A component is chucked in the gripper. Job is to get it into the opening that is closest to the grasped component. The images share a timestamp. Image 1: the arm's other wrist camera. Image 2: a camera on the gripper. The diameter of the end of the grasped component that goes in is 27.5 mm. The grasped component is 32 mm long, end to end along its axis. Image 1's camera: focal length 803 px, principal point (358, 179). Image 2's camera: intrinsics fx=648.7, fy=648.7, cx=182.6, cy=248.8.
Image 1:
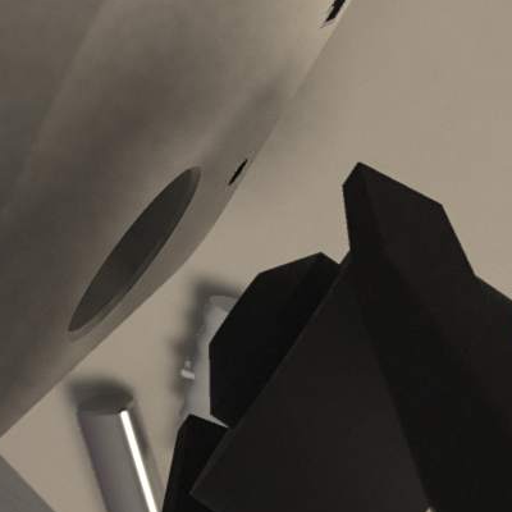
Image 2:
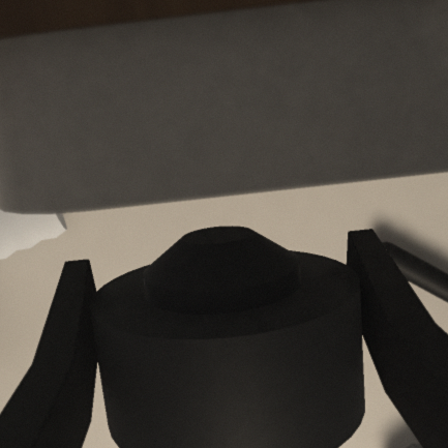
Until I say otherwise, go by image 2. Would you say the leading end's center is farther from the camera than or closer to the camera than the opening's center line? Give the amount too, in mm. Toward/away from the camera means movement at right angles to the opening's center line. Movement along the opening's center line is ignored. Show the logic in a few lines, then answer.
Image 2: leading end at (217, 234), opening at (208, 145)
Image 1: leading end at (234, 308), opening at (138, 252)
Let g be the gap along the axis, d the offset away from image 2's camera, and s the offset to the right in image 2
s ≈ -0.1 mm
In image 2 it looks 15.4 mm out along the axis: 0.99 g - 0.1 d = 15.4
In image 1 it looks -1.2 mm across the axis (down is positive): -0.58 d - 0.81 s = -1.2
Solving: g = 15.8 mm, d = 2.2 mm
So: farther, 2.2 mm
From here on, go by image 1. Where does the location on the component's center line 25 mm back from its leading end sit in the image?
(377, 407)
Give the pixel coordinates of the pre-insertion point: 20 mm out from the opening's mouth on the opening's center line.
(254, 332)
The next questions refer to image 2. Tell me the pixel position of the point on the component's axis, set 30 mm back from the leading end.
(232, 391)
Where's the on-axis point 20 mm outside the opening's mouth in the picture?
(220, 261)
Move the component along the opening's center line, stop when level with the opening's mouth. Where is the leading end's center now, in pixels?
(208, 144)
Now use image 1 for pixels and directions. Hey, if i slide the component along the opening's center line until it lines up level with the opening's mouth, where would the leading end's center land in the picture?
(145, 247)
